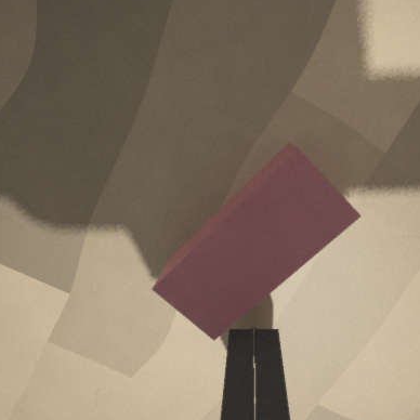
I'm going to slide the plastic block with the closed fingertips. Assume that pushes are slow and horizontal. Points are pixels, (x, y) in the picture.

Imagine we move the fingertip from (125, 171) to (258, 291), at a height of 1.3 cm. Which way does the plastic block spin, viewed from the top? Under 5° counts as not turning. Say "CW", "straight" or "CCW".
CCW
